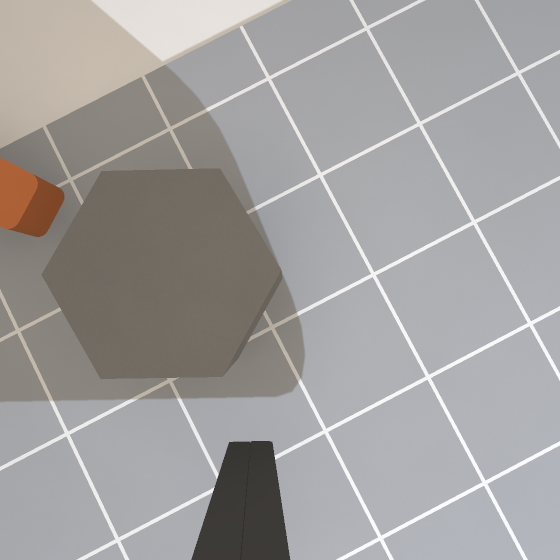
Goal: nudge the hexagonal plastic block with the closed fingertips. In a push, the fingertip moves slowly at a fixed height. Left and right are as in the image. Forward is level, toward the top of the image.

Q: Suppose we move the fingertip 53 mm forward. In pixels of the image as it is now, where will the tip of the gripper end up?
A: (252, 278)

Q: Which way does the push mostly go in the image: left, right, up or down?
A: up

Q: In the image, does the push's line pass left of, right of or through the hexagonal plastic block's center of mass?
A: Right of it

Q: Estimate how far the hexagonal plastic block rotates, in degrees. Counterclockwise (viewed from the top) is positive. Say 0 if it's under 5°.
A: 29
